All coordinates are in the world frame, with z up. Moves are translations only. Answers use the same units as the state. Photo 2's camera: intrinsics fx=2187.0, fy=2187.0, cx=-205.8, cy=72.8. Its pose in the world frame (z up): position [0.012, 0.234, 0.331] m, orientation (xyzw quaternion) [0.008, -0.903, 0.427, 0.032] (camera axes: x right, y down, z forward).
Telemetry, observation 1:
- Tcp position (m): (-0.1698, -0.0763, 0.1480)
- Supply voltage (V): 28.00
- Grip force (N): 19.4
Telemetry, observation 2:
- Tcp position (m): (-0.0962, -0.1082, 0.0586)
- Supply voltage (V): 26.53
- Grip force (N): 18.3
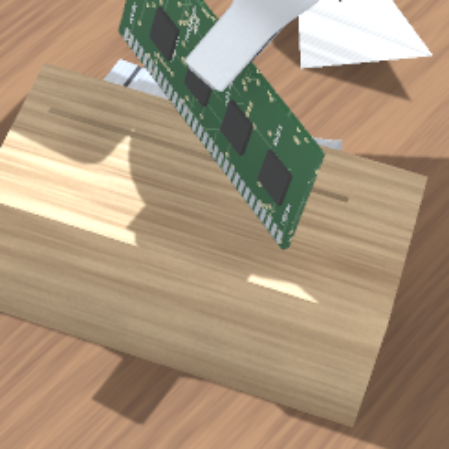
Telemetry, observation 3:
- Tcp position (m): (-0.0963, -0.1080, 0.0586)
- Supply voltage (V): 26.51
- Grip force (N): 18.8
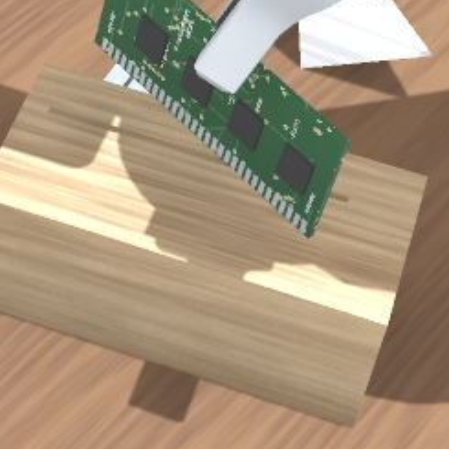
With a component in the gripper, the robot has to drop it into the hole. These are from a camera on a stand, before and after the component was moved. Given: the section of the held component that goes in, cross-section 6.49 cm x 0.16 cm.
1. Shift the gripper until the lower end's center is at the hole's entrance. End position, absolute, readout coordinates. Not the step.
(-0.0964, -0.1079, 0.0536)

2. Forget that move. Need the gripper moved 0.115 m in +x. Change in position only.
(0.1150, 0.0000, 0.0000)
